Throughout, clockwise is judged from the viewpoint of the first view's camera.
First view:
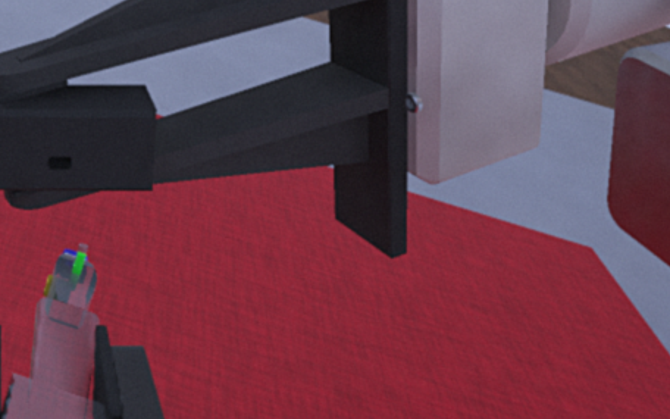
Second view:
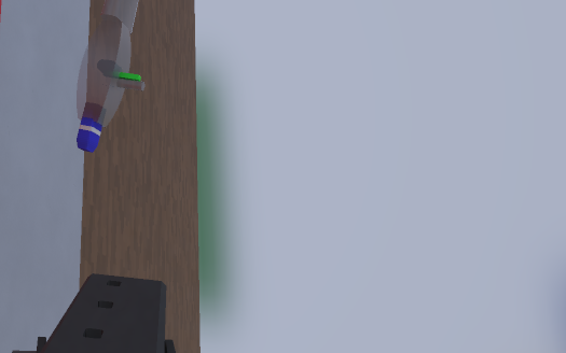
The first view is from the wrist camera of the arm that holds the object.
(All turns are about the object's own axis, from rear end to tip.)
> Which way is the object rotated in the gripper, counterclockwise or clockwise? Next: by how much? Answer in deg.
16 degrees clockwise

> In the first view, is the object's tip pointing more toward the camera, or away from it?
away
